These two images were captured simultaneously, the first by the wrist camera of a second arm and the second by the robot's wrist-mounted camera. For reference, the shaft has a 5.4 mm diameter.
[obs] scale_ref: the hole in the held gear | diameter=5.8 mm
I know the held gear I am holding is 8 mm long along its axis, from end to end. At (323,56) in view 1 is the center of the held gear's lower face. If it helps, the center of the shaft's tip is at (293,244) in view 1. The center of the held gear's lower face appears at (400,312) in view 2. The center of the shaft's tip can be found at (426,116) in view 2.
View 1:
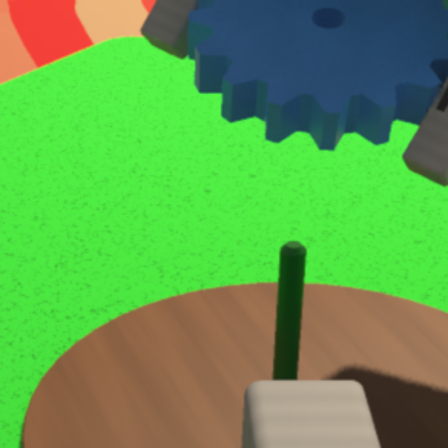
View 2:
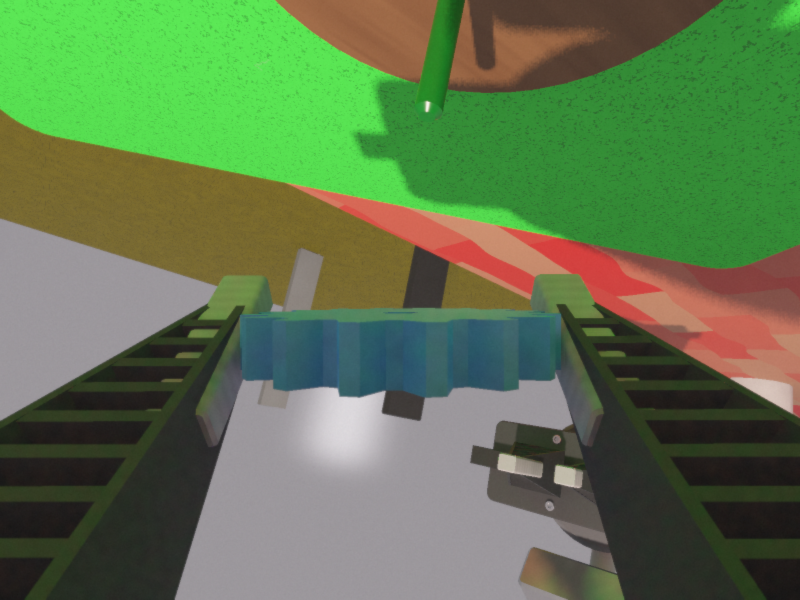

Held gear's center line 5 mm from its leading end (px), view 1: (326,33)
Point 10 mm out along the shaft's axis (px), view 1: (296,198)
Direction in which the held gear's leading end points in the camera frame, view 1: [0.04, 0.56, 0.83]
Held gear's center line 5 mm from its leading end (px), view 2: (400,343)
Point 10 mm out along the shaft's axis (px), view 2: (416,164)
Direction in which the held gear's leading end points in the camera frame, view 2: [0.00, -1.00, -0.01]
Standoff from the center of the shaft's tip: 37.6 mm
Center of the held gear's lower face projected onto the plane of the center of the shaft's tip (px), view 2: (440,111)
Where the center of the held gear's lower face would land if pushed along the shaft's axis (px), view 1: (309,243)
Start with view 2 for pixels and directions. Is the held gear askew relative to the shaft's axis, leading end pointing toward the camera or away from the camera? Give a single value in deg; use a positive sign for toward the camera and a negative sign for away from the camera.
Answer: 14
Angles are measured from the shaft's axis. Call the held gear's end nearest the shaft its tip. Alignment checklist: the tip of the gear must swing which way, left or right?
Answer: right
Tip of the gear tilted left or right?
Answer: Left
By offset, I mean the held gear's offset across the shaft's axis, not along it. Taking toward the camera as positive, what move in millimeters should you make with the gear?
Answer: -2.3 mm
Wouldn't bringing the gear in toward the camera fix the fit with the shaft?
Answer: No
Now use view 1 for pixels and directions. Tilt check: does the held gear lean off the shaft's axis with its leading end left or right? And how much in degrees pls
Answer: Left, 2°
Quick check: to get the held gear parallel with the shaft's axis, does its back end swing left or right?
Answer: Left
